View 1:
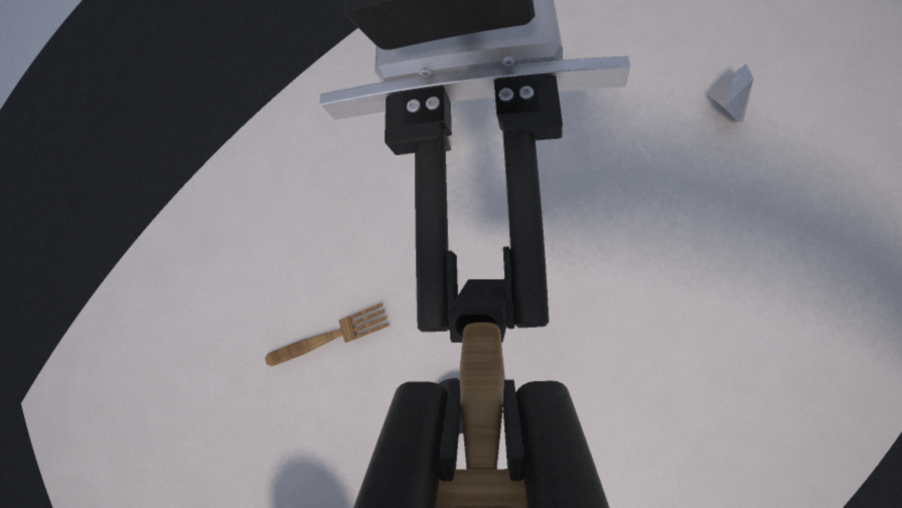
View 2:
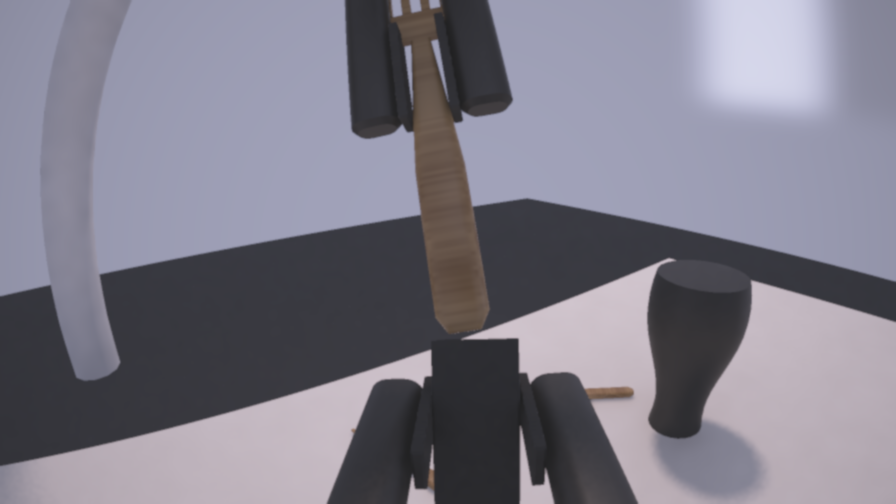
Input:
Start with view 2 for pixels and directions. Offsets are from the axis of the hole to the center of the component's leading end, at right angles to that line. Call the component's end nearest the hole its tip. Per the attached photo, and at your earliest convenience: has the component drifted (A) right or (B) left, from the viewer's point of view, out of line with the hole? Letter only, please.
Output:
B

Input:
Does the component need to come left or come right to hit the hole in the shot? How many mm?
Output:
Right, 2.2 mm

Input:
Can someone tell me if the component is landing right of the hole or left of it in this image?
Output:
It's landing left of it.

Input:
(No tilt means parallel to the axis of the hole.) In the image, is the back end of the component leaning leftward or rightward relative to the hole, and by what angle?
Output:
Leftward, 8°
